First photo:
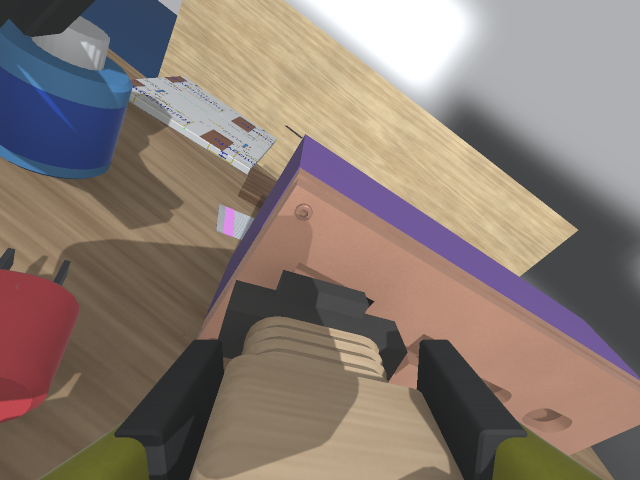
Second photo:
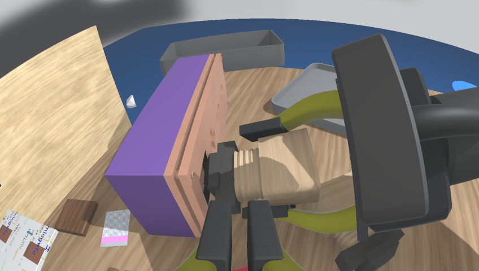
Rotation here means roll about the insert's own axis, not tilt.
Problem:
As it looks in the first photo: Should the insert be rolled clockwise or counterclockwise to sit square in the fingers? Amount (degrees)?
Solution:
Counterclockwise, 20°
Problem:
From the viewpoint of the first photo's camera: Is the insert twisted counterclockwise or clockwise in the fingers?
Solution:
Clockwise
